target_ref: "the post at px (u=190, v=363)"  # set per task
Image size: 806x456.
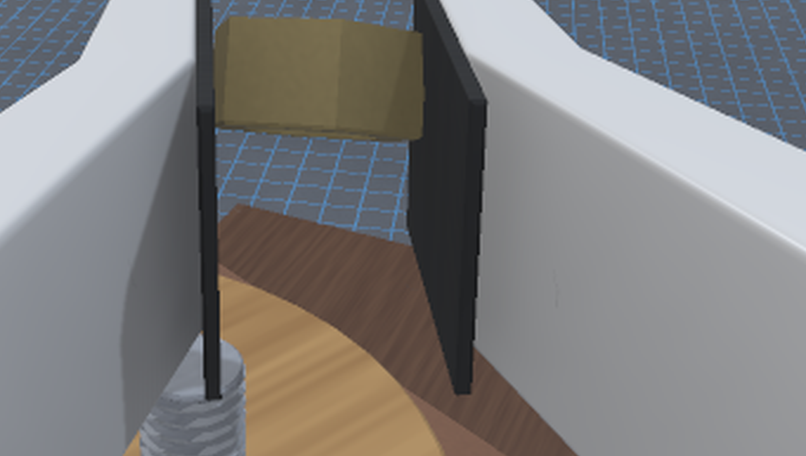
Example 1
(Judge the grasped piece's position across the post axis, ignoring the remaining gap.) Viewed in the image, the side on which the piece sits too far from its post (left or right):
Right

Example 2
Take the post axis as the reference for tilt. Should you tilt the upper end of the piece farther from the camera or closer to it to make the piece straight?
closer

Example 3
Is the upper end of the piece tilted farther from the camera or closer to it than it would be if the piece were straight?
farther

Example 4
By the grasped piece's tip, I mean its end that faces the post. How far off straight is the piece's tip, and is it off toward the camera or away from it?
29°, toward the camera

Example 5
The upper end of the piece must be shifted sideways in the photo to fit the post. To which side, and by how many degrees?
Left, 5°

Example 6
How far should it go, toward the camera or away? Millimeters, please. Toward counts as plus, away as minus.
-1.5 mm

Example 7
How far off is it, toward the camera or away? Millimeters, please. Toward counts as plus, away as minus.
+1.5 mm
